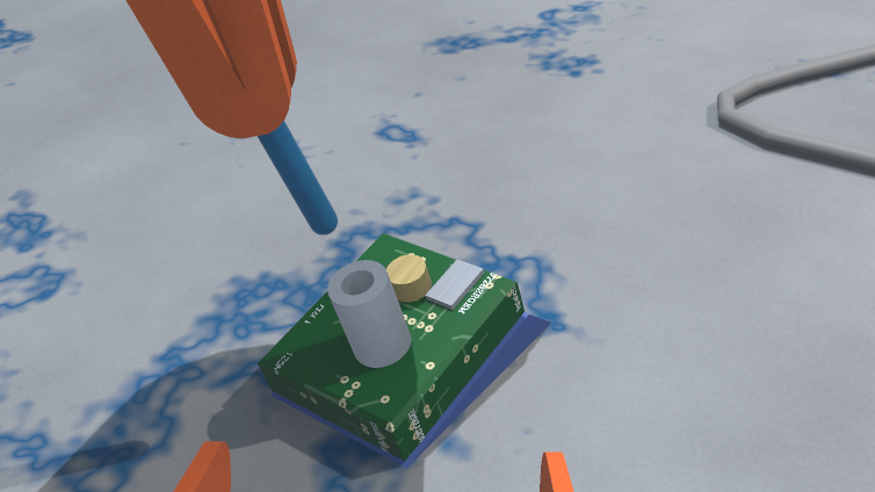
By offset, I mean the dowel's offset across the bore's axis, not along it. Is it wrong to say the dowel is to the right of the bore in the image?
Yes

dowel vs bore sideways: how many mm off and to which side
1.1 mm, left

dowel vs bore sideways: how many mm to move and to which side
1.1 mm, right

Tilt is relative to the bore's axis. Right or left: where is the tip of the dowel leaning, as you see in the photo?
right

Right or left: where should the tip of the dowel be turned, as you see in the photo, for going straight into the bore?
left

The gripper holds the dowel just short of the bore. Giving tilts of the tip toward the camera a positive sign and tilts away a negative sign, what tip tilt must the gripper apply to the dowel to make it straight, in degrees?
-2.1°

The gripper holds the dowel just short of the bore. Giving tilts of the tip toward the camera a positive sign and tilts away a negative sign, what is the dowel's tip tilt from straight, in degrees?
+2.1°

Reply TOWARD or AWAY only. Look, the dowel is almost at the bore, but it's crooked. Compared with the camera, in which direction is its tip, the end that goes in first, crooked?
TOWARD
